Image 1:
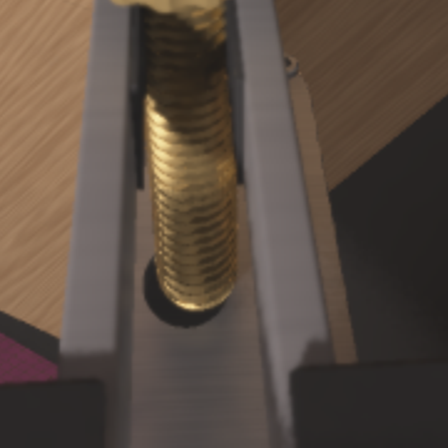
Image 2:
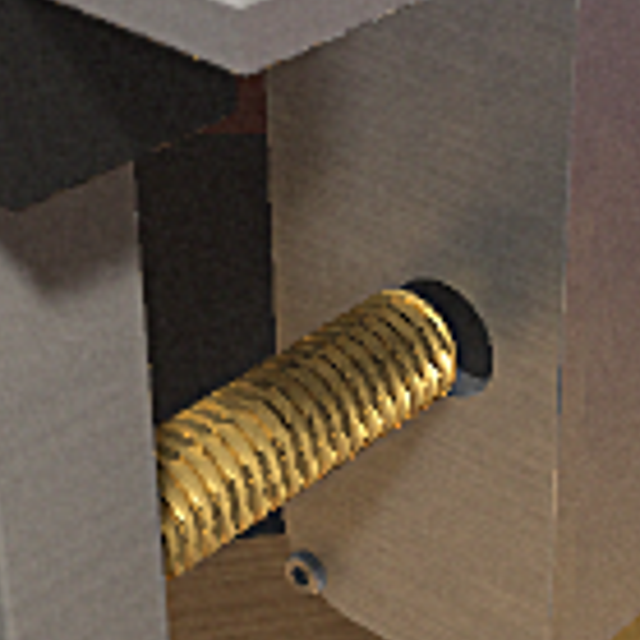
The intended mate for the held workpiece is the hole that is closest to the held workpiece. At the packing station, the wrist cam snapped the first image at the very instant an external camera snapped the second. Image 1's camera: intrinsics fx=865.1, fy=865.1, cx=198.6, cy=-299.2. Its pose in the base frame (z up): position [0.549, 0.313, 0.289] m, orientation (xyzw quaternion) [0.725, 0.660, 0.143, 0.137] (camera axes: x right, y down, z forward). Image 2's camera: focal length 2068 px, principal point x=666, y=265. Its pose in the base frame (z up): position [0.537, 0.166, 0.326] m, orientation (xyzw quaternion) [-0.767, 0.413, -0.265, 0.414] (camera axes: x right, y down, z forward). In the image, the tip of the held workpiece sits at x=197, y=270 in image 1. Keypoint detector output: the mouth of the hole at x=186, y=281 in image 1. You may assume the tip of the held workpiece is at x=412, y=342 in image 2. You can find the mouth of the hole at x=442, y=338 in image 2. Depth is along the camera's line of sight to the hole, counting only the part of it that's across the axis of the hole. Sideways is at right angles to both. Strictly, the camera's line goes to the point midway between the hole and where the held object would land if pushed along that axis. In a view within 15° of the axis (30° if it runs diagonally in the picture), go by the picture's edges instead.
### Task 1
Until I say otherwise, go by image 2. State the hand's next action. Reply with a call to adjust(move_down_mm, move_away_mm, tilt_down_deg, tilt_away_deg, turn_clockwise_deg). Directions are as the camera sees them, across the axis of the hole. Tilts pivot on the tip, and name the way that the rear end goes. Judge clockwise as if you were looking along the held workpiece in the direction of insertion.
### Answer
adjust(1.6, -1.6, -1, 1, 0)
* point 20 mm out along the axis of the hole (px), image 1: x=183, y=209
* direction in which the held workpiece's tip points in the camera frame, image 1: [0.03, 0.92, 0.39]
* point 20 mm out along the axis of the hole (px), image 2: x=334, y=406
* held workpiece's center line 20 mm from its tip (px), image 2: x=304, y=412
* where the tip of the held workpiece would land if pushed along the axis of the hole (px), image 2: x=429, y=332
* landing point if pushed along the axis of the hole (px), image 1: x=198, y=280
